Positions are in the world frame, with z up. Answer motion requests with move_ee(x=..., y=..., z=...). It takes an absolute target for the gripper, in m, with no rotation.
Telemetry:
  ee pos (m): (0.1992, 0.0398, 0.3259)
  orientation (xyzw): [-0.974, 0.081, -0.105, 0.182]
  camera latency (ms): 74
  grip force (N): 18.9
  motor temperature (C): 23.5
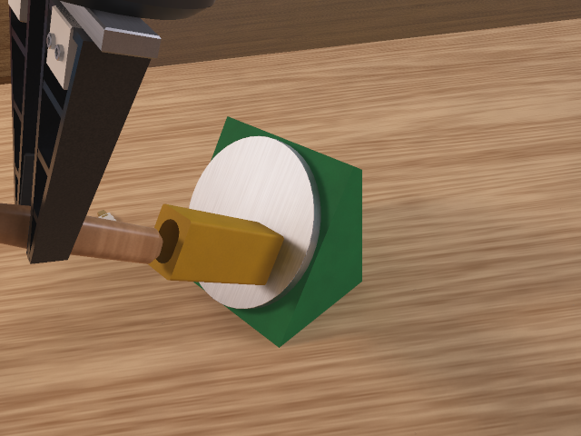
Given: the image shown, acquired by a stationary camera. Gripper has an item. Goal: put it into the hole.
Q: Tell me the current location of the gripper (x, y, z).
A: (0.1992, 0.0398, 0.3259)

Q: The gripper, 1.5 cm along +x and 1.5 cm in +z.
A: move_ee(x=0.2142, y=0.0398, z=0.3409)

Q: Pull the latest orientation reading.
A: [-0.974, 0.081, -0.105, 0.182]
